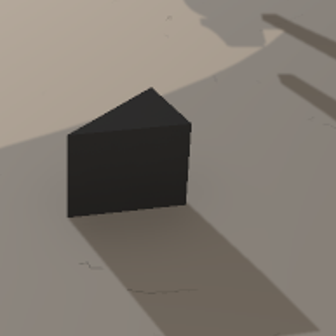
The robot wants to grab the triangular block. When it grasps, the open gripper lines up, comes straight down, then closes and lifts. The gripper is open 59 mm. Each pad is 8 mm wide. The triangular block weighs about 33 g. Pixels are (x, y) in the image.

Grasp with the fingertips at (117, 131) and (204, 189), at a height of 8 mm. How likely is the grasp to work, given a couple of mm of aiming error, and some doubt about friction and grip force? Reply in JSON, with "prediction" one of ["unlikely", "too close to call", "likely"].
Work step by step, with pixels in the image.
Way in: clear.
The fingers overlap it by 36 mm from their tips.
They only catch its edge, so the first finger pushes it aside.
Answer: {"prediction": "unlikely"}
